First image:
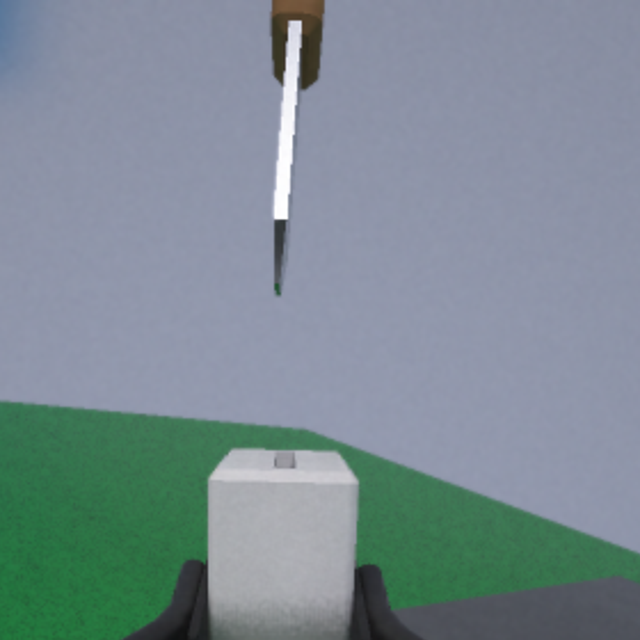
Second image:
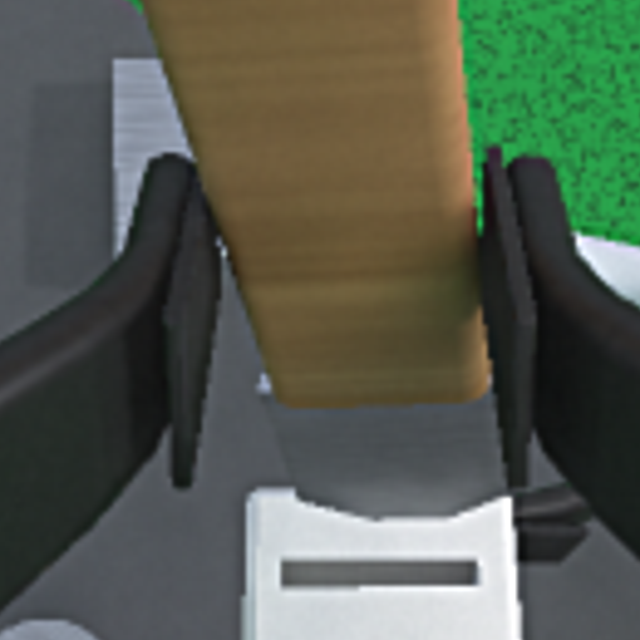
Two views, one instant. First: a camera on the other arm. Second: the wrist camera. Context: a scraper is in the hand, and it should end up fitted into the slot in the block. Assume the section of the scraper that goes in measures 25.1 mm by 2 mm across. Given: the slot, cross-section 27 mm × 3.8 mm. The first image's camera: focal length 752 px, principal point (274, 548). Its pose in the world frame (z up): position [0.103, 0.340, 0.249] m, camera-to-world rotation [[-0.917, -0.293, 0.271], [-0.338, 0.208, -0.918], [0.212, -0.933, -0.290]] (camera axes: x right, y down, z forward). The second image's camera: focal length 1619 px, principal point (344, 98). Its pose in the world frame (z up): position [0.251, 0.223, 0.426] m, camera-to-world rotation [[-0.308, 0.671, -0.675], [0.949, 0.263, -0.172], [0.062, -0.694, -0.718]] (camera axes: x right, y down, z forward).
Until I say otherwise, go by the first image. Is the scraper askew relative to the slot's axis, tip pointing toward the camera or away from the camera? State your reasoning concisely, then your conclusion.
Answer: If it were straight, the scraper would be seen about 96° from end-on
It's seen about 102° from end-on
Its tail end leans 102 - 96 = 6° away from the camera, so its tip points toward the camera
Answer: toward
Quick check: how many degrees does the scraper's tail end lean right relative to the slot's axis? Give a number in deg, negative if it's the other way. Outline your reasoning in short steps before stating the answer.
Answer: Tip at (277, 290)
30 mm back along its center line: (291, 107)
If it were straight, that would be at (281, 98)
The difference has a component of 10.1 px right
At about 6.0 px/mm, that's 10.1 / 6.0 = 1.7 mm
Its tail end leans asin(1.7 / 30) = 3° that way, so its tip points left
Answer: 3
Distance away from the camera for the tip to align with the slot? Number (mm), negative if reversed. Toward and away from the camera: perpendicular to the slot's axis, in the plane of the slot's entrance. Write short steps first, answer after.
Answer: The first image: tip at (277, 290), slot at (285, 459)
The second image: tip at (411, 515), slot at (379, 572)
Let g be the gap along the axis, d the offset away from the first image's camera, and s the offset to the right in the first image
s ≈ -2.1 mm
In the first image it looks 29.1 mm out along the axis: 0.99 g + 0.11 d = 29.1
In the second image it looks 3.5 mm across the axis (right is positive): -1.0 d - 0.08 s = 3.5
Solving: g = 29.8 mm, d = -3.3 mm
Answer: 3.3
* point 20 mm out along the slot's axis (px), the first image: (287, 348)
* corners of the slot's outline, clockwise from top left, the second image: (279, 559), (478, 557), (479, 585), (279, 587)
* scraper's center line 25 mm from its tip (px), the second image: (392, 427)
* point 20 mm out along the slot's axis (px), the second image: (382, 524)
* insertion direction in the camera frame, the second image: [0.00, 0.54, 0.84]
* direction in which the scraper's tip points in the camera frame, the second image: [0.11, 0.59, 0.80]
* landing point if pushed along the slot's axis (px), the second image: (404, 587)
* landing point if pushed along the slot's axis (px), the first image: (273, 460)
